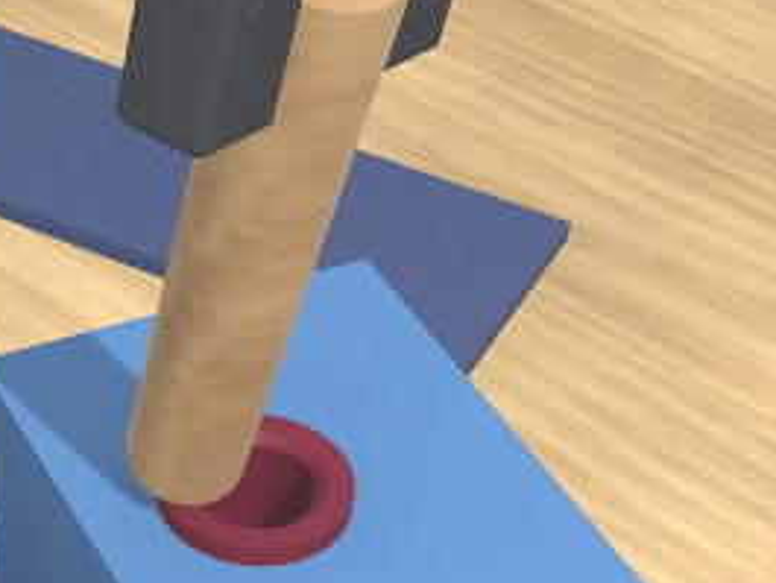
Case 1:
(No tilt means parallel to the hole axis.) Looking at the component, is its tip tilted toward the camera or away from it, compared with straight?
away
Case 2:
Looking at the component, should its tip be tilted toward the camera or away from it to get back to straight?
toward
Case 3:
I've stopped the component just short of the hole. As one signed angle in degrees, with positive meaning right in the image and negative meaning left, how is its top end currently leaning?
8°
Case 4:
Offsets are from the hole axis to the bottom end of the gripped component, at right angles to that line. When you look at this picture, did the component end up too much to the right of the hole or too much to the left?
left
